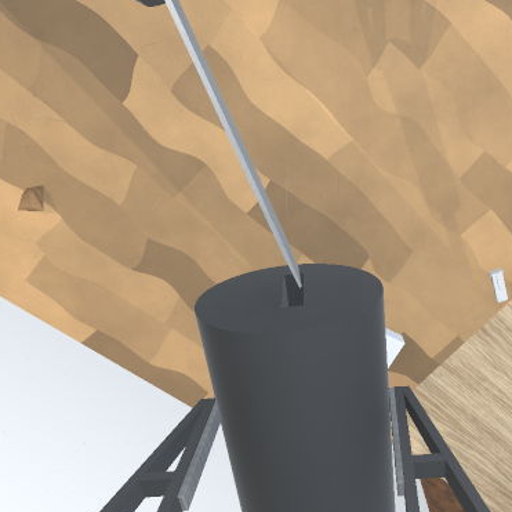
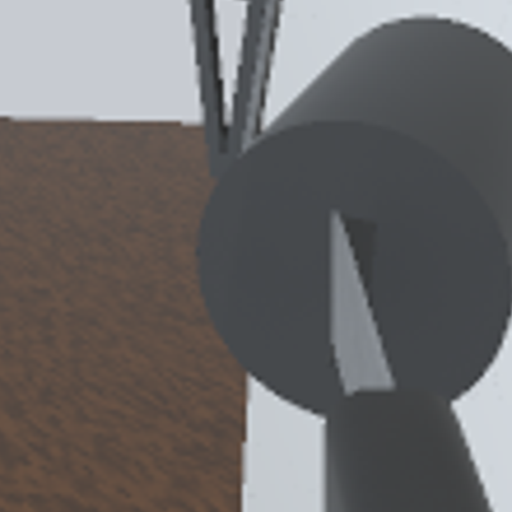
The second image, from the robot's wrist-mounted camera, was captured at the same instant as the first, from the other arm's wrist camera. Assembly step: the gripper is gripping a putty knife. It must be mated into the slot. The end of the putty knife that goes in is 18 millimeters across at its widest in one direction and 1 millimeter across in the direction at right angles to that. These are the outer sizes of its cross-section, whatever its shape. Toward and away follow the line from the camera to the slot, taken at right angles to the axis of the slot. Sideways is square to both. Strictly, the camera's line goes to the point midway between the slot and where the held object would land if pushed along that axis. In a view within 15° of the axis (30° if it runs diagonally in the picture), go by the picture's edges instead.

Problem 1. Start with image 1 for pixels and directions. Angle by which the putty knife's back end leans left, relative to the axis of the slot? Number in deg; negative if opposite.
+17

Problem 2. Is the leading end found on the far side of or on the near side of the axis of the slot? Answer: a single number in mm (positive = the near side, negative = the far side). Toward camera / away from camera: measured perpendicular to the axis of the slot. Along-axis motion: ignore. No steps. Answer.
+4.5

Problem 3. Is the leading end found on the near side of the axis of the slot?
yes

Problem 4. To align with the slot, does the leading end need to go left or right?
left
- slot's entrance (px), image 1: (293, 289)
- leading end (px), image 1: (298, 276)
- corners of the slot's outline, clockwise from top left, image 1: (284, 275), (303, 273), (303, 305), (280, 307)
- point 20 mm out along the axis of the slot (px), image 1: (281, 204)
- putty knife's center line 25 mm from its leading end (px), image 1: (249, 168)
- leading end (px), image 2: (333, 272)
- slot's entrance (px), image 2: (351, 295)
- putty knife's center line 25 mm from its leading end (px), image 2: (355, 346)
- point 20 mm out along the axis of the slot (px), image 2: (323, 343)
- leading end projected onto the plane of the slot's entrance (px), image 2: (340, 262)
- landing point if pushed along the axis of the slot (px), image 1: (301, 295)
